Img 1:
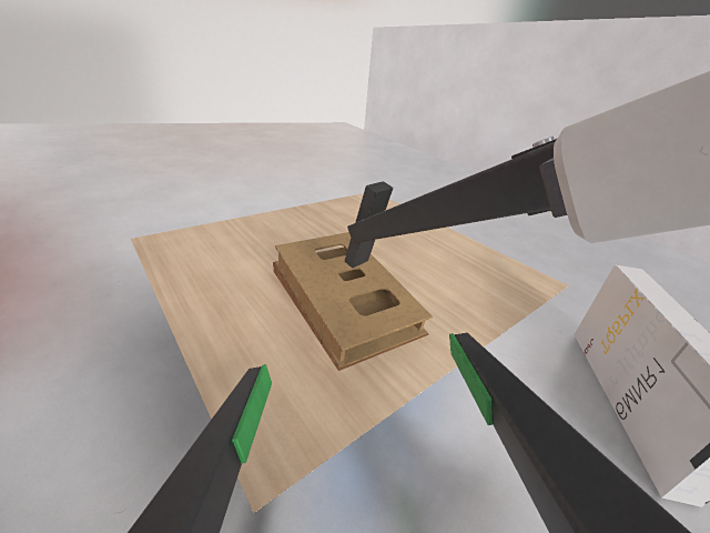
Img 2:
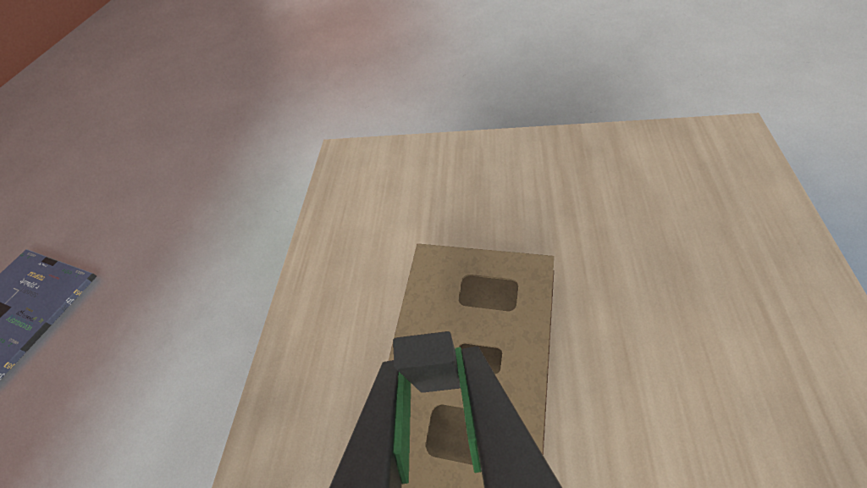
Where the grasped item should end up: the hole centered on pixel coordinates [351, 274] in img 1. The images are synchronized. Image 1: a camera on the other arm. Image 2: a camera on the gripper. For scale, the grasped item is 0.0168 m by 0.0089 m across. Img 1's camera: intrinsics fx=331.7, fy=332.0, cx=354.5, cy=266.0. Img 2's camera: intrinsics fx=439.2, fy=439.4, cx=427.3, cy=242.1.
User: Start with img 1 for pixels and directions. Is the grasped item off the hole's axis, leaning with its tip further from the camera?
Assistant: Yes
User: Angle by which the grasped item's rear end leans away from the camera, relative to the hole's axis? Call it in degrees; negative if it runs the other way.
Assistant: -3
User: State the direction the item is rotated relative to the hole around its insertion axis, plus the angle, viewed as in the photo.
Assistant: counterclockwise, 16°
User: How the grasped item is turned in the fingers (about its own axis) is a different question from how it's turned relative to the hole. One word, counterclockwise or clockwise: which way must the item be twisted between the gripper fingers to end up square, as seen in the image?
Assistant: counterclockwise
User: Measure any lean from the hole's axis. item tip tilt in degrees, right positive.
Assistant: -7
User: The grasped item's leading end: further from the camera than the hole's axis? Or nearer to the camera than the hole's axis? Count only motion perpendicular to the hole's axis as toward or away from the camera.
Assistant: Nearer
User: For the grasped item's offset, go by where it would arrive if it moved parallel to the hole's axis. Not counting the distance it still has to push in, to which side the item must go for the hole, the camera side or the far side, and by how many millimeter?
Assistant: To the far side, 23 mm.
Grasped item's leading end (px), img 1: [356, 261]
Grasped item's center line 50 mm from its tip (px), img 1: [376, 198]
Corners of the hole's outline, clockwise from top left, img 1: [336, 272], [358, 266], [367, 275], [344, 281]
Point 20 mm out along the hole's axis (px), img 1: [354, 253]
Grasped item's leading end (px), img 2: [439, 379]
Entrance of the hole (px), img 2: [479, 357]
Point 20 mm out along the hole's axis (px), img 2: [476, 343]
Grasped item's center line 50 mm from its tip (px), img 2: [425, 355]
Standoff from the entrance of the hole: 29 mm
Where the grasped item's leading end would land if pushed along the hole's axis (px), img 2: [448, 396]
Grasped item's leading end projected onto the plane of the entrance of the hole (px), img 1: [351, 292]
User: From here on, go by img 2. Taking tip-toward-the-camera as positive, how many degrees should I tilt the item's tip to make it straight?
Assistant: 8 degrees
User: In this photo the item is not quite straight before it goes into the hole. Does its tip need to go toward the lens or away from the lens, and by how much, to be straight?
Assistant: Toward the lens, 8°
